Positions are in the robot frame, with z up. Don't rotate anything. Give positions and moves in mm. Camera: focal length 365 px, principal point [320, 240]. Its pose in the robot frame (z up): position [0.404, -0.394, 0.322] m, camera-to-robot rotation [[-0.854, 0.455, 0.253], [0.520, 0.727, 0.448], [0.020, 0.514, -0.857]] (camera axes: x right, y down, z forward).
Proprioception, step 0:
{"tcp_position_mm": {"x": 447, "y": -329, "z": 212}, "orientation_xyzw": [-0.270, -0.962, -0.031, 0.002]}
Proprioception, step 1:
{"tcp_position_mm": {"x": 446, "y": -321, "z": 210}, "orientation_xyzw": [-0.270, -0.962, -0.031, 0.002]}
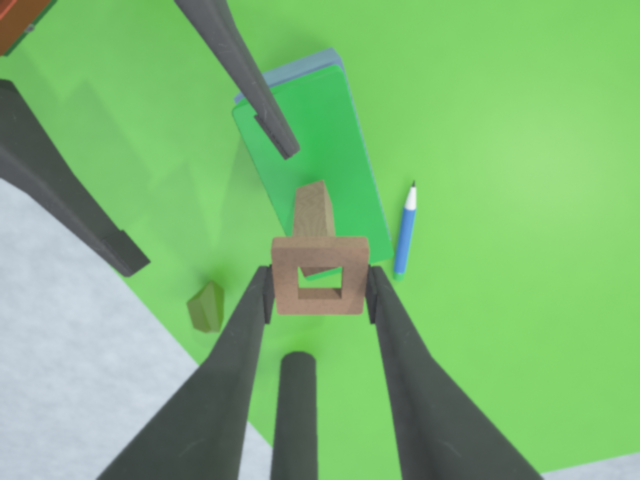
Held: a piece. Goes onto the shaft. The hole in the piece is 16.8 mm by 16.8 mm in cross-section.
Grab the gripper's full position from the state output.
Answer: {"x": 446, "y": -321, "z": 210}
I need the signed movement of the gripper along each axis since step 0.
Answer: {"x": -1, "y": 8, "z": -2}
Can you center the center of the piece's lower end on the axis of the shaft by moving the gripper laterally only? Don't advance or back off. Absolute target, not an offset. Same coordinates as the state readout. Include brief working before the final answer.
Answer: Now at {"x": 446, "y": -321, "z": 210}
Move by {"x": 0, "y": -4, "z": 0}
x: 446 + 0 = 446
y: -321 - 4 = -325
z: 210 + 0 = 210
Final answer: {"x": 446, "y": -325, "z": 210}
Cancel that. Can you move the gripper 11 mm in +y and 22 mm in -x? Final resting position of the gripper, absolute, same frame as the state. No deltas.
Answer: {"x": 424, "y": -310, "z": 210}
